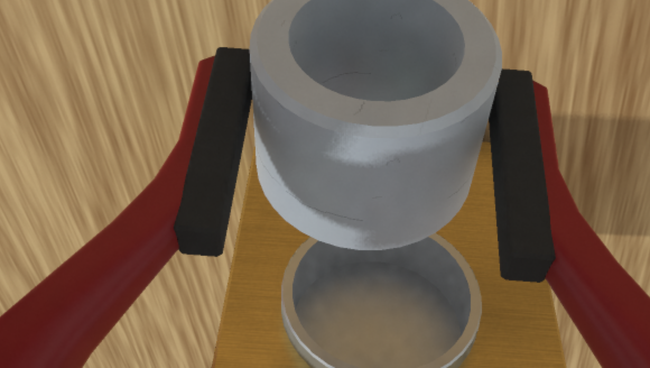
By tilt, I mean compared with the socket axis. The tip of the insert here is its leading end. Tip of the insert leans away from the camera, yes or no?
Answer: Yes

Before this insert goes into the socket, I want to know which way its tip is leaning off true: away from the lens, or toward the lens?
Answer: Away from the lens

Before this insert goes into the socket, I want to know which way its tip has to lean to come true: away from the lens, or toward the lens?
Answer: Toward the lens

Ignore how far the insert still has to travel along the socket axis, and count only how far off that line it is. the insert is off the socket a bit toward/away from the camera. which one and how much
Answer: toward, 4.2 mm

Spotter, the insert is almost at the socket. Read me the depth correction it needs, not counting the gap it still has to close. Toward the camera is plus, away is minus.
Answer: -4.2 mm

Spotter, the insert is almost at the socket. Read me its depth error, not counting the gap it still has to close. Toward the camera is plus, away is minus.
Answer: +4.2 mm

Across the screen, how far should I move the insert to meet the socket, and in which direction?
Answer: 6.3 mm to the right

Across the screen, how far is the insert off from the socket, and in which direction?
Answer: 6.3 mm to the left
